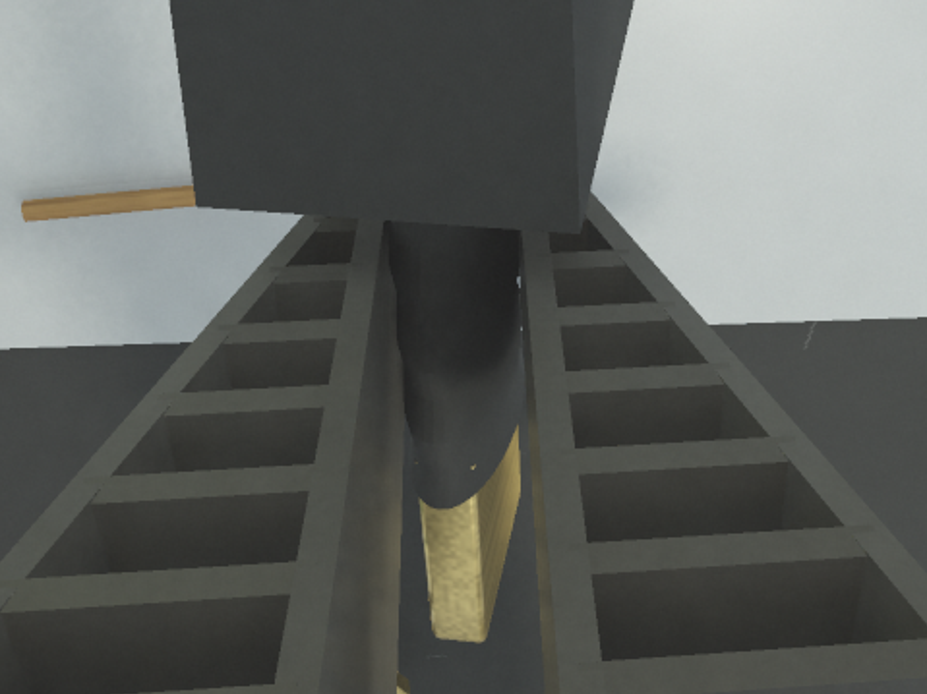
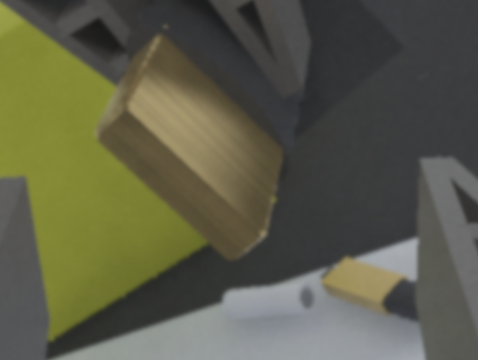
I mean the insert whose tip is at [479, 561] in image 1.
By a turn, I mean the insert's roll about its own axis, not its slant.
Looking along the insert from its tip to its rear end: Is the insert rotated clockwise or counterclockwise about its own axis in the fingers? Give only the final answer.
counterclockwise
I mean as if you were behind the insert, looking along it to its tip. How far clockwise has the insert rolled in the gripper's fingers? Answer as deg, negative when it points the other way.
+12
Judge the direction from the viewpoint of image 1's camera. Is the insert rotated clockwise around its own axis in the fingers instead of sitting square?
yes
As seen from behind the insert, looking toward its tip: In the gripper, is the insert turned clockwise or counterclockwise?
clockwise
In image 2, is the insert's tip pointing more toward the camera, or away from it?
toward
